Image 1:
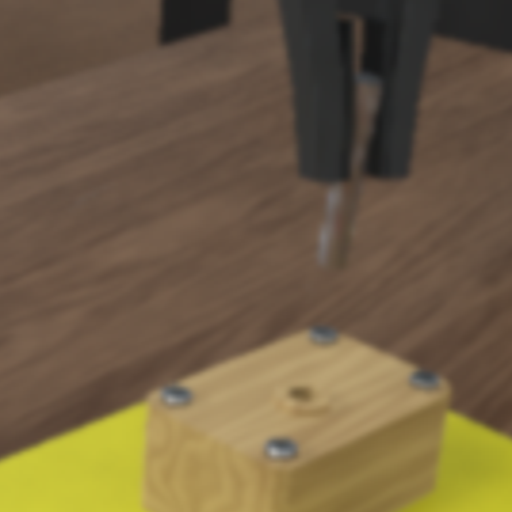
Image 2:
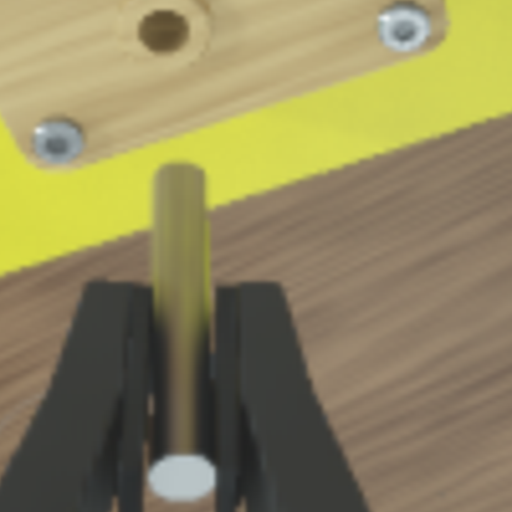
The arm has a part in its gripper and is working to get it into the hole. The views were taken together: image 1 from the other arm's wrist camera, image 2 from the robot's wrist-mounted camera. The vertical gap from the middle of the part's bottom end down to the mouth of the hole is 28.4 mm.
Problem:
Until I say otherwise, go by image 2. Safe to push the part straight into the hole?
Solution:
Not yet. Tilt the part's rear end 3 deg left and 4 deg to the near side, pivoting on its leading end. Move the part 3 mm left. Then slide it straight in.
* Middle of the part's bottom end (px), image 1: (331, 263)
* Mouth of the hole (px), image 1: (303, 393)
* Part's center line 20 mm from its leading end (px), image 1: (350, 168)
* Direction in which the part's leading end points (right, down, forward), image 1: [-0.17, 0.87, 0.47]
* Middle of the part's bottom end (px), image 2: (179, 181)
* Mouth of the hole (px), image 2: (164, 32)
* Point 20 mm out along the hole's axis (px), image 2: (156, 131)
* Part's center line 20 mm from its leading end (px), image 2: (181, 324)
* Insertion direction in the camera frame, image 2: [-0.01, -0.46, 0.89]
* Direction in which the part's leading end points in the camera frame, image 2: [-0.05, -0.53, 0.85]
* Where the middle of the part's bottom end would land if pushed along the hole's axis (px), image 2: (187, 34)
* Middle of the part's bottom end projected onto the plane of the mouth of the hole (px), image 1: (316, 392)
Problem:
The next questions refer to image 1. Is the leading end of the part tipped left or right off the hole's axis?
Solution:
Left
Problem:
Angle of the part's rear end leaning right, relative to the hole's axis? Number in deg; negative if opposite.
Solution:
4
